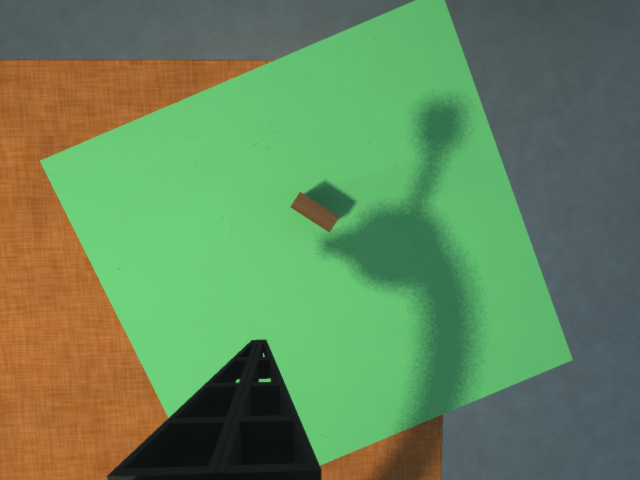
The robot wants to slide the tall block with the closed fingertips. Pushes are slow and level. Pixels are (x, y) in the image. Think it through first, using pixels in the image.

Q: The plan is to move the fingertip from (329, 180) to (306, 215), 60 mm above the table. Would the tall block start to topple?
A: Center of mass: (314, 211)
The push is 60 mm up, and the edge of the base is 8 mm past the center of mass.
Tipping takes table friction over about 0.1, and most tables have more.
Answer: Yes.
